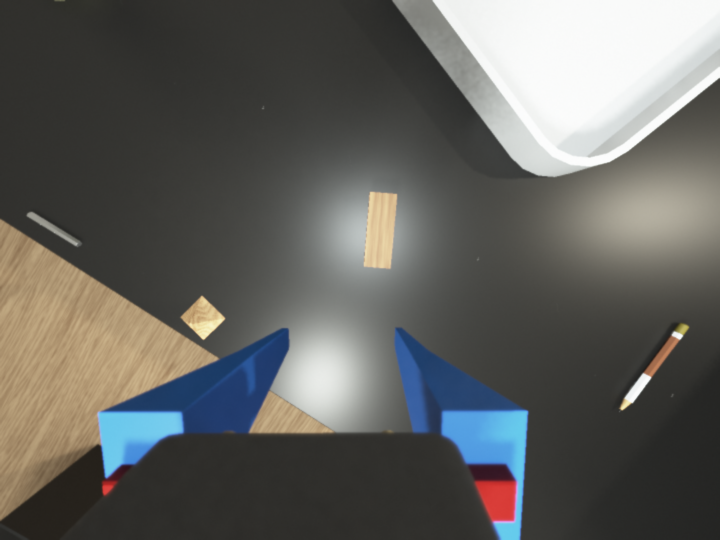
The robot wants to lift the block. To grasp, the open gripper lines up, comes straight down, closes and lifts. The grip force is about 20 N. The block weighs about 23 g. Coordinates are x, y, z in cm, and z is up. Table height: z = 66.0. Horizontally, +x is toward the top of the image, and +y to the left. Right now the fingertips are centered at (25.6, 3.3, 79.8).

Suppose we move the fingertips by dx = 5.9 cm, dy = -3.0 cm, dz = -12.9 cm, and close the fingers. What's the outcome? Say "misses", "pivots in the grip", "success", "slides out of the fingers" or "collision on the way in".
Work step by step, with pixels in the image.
Open fingertips: (350, 234) and (411, 233)
Their height above the table: 0.9 cm
Way in: clear.
The fingers overlap it by 1.2 cm from their tips.
Width at the pads: 2.5 cm
Once gripped, the pads press on it head-on.
Weight: about 23 g
Center of mass: (379, 230), 0.3 cm horizontally from the middle of where it's gripped
The pads can hold that.
Answer: success
